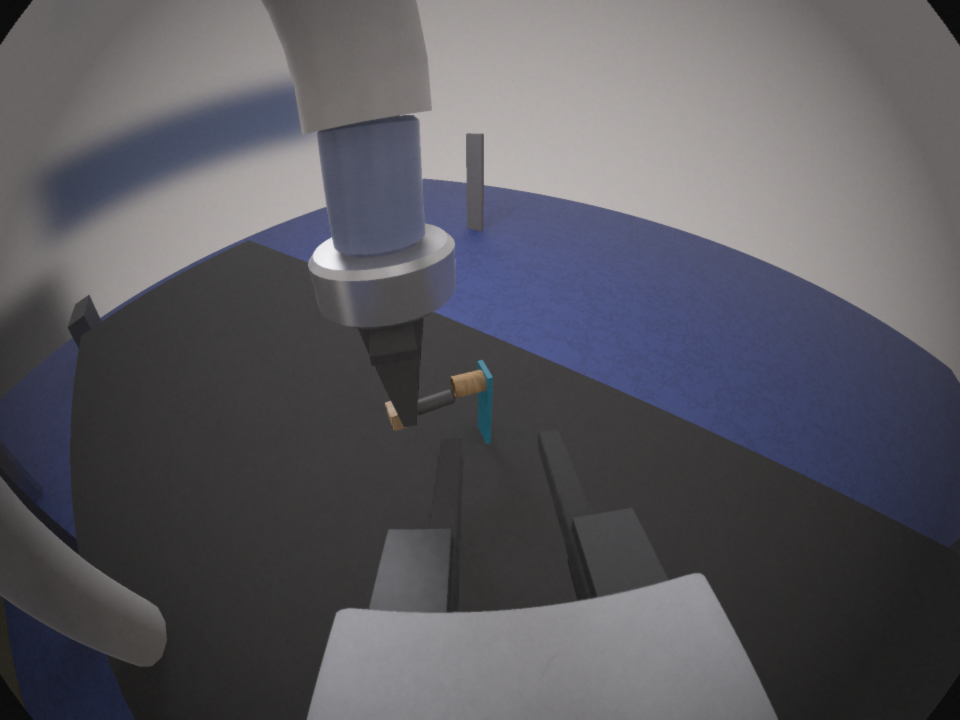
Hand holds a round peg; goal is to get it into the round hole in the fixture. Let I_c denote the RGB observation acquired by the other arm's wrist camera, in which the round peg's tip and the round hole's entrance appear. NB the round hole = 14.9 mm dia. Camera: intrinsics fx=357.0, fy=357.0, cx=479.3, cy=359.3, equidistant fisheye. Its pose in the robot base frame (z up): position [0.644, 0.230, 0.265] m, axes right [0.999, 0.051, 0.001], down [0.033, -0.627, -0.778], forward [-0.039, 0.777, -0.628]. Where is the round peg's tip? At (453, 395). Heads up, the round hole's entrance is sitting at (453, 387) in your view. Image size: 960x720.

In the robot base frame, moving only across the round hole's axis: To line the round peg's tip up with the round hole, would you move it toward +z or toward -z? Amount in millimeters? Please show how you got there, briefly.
Move toward the bottom of the picture ≈ -6.3 mm, along [0.27, -0.65, -0.71]
Move away from the viewer ≈ -0.2 mm, along [-0.28, 0.65, -0.70]
z: -6.3 × -0.71 + -0.2 × -0.7 = 4.6 mm
Answer: +z, 4.6 mm

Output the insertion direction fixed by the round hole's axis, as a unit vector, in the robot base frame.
[0.92, 0.39, 0.00]

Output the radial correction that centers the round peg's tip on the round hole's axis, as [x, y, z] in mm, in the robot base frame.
[-1.7, 4.0, 4.6]

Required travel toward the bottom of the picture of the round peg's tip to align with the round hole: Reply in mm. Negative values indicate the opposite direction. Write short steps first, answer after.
Tip at (453, 395), round hole at (453, 387)
Gap along the axis ≈ 1.7 mm
Pushed straight in, it lands at (455, 395)
Its miss has a component of 8.0 px toward the bottom of the picture
Scale that way ≈ 1.26 px/mm
Offset = 8.0 / 1.26 = 6.3 mm
Answer: -6.3

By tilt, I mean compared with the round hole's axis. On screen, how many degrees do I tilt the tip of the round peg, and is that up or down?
5°, down

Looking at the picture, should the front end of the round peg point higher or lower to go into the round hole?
lower

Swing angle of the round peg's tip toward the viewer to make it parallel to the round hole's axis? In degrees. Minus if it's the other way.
5

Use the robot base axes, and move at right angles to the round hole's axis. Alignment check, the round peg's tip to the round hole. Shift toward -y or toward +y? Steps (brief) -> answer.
Move toward the bottom of the picture ≈ -6.3 mm, along [0.27, -0.65, -0.71]
Move away from the viewer ≈ -0.2 mm, along [-0.28, 0.65, -0.70]
y: -6.3 × -0.65 + -0.2 × 0.65 = 4.0 mm
Answer: +y

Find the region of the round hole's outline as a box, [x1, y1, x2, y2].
[450, 378, 456, 396]

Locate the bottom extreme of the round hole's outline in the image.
(455, 396)

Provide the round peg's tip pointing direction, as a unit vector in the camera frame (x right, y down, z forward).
[0.89, -0.29, 0.35]

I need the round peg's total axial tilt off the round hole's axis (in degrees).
7°
